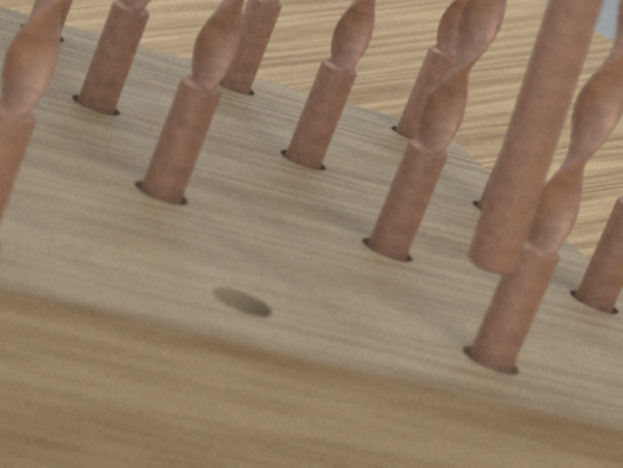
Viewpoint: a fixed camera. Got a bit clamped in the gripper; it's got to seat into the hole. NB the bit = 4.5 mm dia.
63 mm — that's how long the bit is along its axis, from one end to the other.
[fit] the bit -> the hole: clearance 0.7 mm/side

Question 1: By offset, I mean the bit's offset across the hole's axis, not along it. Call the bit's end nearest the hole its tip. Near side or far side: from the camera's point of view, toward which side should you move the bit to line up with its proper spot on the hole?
Far side
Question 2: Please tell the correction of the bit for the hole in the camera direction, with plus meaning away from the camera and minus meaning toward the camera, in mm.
+5.2 mm
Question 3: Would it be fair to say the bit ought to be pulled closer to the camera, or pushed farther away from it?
pushed
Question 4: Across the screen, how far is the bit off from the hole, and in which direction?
19.6 mm to the right
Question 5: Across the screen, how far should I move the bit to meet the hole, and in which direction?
19.6 mm to the left
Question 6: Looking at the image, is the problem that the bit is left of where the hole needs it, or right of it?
It's right of it.
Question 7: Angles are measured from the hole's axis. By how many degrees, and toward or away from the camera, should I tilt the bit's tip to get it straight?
3 degrees, toward the camera.
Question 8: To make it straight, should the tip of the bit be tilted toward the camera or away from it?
The tip should be tilted 3° toward the camera.
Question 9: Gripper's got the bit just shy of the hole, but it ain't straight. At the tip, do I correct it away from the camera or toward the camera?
Toward
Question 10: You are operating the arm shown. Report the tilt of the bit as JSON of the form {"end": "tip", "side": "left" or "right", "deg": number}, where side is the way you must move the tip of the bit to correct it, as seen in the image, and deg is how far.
{"end": "tip", "side": "left", "deg": 5}
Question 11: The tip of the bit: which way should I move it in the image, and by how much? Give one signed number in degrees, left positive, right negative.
5°
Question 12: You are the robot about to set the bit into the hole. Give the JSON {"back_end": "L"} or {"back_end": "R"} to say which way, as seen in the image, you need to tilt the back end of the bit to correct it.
{"back_end": "R"}
